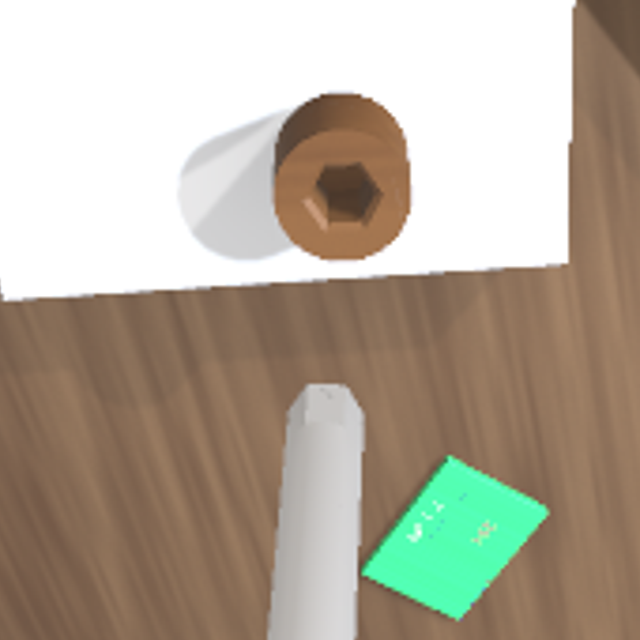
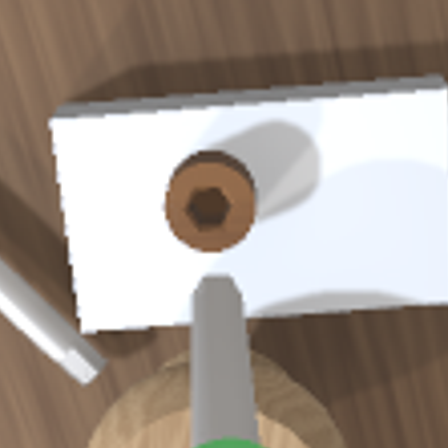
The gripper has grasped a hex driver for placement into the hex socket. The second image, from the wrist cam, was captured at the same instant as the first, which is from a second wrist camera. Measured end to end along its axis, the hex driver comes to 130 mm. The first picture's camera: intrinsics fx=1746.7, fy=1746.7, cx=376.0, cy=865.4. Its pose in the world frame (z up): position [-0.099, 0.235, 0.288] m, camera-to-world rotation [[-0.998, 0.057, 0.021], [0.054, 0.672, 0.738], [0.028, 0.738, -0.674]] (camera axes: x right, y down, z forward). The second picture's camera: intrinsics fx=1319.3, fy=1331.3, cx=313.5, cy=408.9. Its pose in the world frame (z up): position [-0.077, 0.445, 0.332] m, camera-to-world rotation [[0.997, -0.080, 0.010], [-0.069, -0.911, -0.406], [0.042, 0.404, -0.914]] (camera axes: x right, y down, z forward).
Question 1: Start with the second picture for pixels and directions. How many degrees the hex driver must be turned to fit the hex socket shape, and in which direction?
6° counterclockwise
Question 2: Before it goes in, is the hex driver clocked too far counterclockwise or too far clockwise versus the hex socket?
clockwise
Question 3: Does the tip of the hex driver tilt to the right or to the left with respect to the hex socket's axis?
Left
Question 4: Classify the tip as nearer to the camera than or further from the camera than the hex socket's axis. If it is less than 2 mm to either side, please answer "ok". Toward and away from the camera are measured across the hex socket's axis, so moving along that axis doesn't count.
ok
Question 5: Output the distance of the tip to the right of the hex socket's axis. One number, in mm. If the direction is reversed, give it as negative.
3.1
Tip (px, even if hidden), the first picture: (326, 410)
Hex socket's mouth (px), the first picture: (342, 197)
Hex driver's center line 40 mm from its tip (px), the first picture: (313, 606)
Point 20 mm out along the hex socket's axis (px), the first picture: (344, 263)
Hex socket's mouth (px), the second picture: (210, 208)
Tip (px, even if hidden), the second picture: (216, 294)
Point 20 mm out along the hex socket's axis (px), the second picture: (207, 232)
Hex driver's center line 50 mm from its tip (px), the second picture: (223, 396)
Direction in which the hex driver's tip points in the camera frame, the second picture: [-0.09, -0.40, 0.91]
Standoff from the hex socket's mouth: 59.3 mm
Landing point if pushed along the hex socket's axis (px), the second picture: (223, 211)
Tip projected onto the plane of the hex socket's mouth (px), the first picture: (323, 192)
